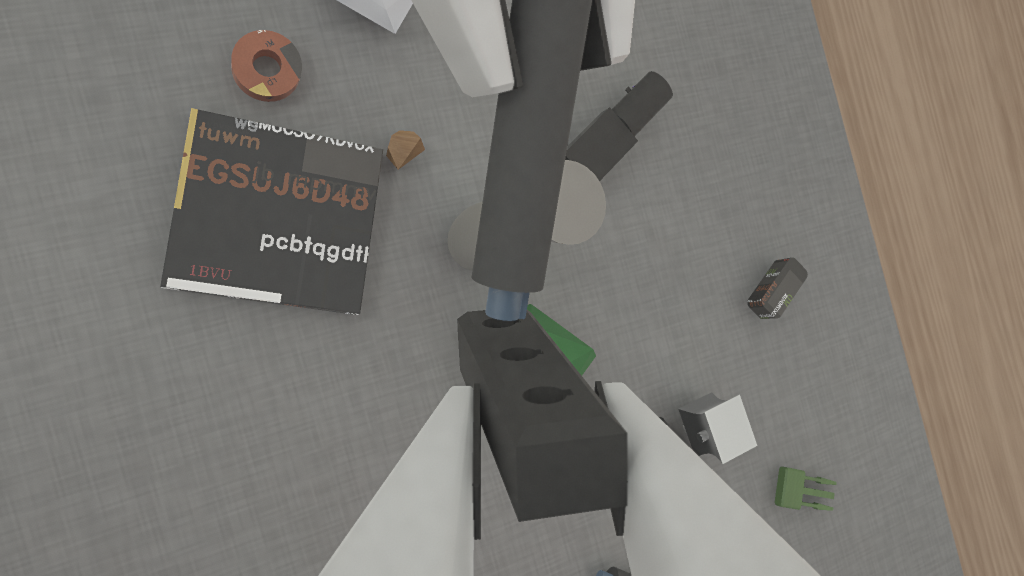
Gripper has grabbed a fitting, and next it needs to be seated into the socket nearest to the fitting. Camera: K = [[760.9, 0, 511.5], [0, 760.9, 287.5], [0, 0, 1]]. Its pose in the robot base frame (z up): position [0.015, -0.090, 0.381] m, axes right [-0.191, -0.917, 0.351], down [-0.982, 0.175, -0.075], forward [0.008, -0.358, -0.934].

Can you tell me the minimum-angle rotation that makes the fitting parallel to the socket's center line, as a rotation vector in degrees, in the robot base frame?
[-3, 3, 10]

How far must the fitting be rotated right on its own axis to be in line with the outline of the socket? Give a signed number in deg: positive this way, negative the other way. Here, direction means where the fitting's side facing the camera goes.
3

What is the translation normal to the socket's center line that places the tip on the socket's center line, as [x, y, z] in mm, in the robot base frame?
[-0.2, -3.2, 0.3]

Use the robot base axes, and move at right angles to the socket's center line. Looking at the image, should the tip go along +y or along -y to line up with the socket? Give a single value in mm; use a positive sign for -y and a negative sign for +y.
3.2

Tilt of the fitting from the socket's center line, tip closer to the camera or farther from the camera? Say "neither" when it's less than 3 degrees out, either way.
neither

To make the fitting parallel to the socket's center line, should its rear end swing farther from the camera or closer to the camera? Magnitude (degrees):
2 degrees closer

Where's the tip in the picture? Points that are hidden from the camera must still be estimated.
(502, 315)

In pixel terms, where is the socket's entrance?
(518, 353)

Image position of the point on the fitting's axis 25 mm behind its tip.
(521, 194)

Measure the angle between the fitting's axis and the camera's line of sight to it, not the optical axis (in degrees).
75

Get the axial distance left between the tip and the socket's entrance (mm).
8.7

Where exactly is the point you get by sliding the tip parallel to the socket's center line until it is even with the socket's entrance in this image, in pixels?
(503, 356)

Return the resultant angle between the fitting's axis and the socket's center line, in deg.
11
